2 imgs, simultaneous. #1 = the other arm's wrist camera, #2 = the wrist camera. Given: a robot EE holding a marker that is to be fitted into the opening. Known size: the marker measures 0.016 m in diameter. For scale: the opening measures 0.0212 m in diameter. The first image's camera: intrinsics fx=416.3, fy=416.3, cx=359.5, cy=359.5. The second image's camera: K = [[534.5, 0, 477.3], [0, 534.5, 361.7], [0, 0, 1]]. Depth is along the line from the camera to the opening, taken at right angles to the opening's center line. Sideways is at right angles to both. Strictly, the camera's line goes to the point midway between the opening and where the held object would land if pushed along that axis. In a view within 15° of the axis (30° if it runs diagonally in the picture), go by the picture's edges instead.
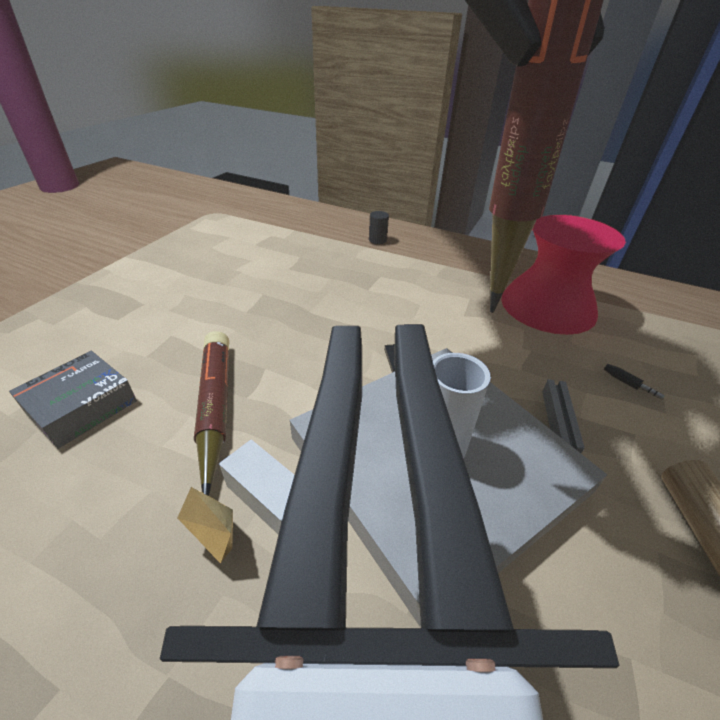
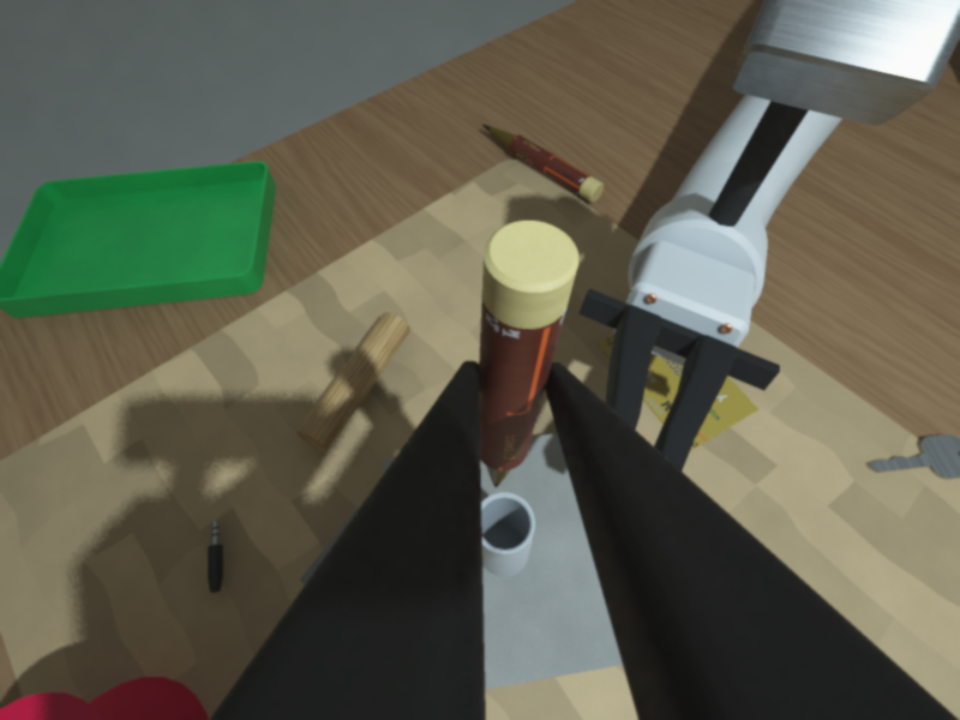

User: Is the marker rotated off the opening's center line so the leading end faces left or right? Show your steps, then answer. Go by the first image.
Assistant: Leading end at (492, 311)
50 mm back along its center line: (525, 169)
If it were straight, that would be at (533, 168)
The difference has a component of 7.4 px left
At about 3.63 px/mm, that's 7.4 / 3.63 = 2.0 mm
Its top leans asin(2.0 / 50) = 2° that way, so its leading end points right
Final answer: Right
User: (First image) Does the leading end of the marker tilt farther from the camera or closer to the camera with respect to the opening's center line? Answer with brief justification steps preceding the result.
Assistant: Leading end at (492, 311)
50 mm back along its center line: (525, 169)
If it were straight, that would be at (533, 168)
The difference has a component of 1.8 px closer to the camera
At about 1.01 px/mm, that's 1.8 / 1.01 = 1.8 mm
Its top leans asin(1.8 / 50) = 2° that way, so its leading end points farther from the camera
Final answer: Farther
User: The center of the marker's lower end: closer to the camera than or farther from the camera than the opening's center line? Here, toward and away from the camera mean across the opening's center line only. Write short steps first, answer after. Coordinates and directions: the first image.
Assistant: The first image: leading end at (492, 311), opening at (460, 371)
The second image: leading end at (495, 485), opening at (504, 522)
Let g be the gap along the axis, d the offset away from the first image's camera, and s the offset to the right in the first image
s ≈ 5.7 mm
In the first image it looks 24.4 mm out along the axis: 0.76 g + 0.65 d - 0.01 s = 24.4
In the second image it looks 12.7 mm out along the axis: 0.25 g - 0.71 d + 0.66 s = 12.7
Solving: g = 33.0 mm, d = -1.0 mm
Final answer: Closer
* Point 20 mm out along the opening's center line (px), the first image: (469, 334)
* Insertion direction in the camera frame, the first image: [-0.03, 0.75, 0.66]
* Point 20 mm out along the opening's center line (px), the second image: (505, 508)
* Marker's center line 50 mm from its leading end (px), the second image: (504, 429)
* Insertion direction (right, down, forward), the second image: [0.03, 0.52, 0.85]
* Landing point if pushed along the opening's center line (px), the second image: (496, 511)
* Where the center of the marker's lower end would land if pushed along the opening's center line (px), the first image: (473, 376)
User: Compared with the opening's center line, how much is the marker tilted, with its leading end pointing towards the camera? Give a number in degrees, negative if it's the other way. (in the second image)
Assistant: 0
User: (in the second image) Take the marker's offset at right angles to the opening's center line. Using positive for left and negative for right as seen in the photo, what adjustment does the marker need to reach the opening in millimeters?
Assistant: -3.5 mm
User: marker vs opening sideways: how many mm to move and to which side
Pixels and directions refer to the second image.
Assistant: 3.5 mm, right
